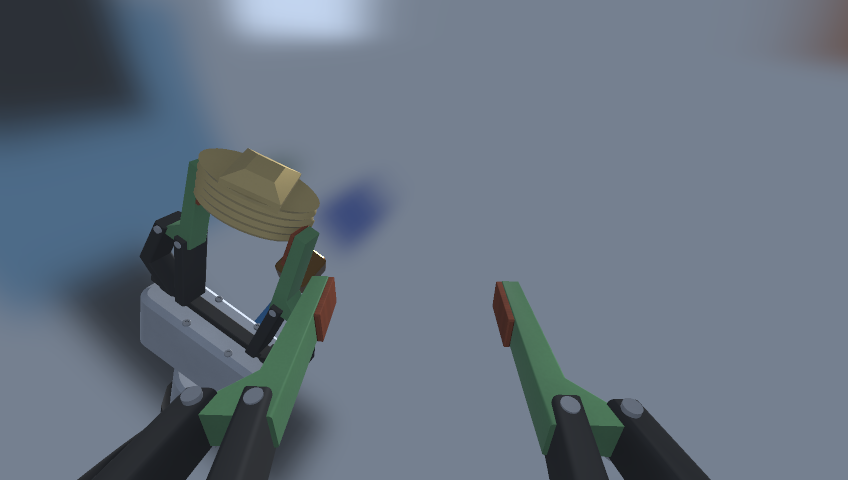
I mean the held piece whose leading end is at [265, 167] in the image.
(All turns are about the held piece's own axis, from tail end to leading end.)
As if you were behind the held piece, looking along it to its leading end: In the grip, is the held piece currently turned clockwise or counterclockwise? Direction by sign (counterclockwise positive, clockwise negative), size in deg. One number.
-18.9
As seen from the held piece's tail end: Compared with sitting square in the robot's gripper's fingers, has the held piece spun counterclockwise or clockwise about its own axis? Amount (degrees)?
clockwise, 18.9 deg
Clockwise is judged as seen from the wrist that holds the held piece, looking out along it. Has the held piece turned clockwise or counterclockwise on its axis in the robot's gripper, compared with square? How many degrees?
clockwise, 18.9 deg
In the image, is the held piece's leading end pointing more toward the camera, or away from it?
toward
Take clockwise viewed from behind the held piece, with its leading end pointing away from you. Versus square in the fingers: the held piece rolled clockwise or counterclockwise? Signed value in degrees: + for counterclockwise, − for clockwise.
-18.9
